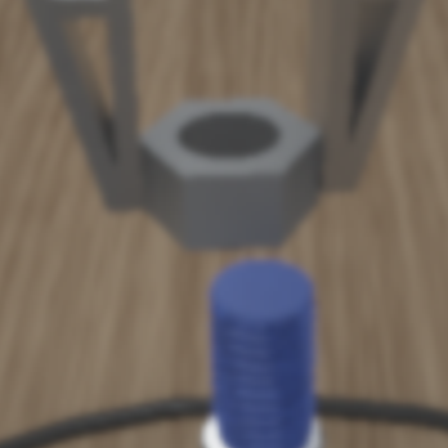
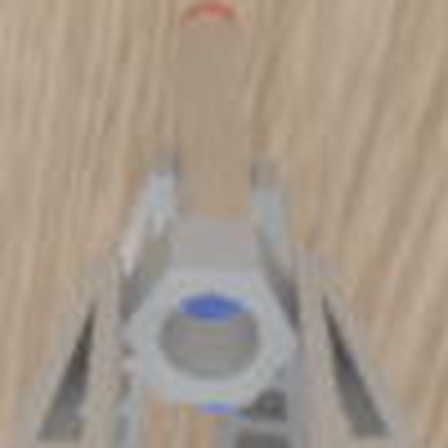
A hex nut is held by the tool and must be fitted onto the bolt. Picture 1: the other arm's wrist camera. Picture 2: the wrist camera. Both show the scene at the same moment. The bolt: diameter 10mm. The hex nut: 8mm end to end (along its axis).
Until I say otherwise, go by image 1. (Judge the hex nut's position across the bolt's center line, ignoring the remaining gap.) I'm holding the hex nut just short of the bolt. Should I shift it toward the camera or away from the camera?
I should shift it toward the camera.

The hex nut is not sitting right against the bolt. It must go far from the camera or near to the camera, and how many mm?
Near to the camera, by 13 mm.

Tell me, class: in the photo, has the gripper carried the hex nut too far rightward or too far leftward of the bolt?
It has carried it too far leftward.

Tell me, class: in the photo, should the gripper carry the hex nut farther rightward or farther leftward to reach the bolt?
It should carry it farther rightward.

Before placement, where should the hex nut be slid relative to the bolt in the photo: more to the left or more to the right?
It should be slid more to the right.
